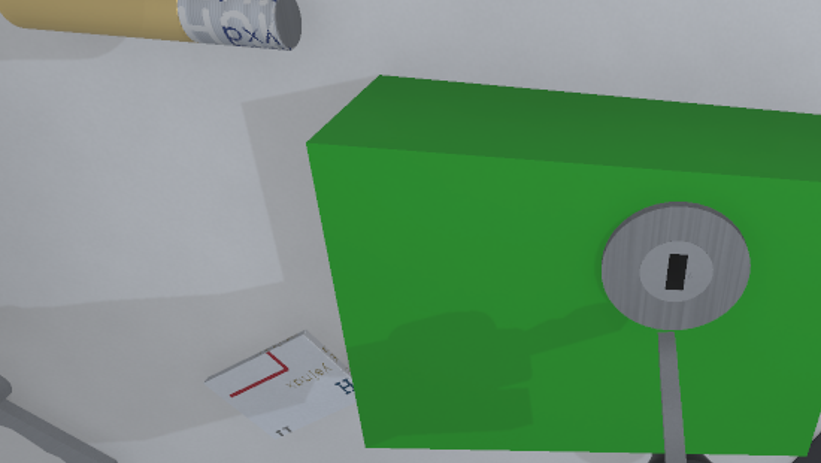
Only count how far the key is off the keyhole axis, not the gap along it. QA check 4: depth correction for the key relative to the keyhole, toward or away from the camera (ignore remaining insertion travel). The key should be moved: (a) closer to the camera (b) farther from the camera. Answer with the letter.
a
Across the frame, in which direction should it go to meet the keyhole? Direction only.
right
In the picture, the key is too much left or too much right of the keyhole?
Too much left
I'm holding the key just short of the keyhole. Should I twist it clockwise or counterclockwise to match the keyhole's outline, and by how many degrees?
Clockwise, 7 degrees.
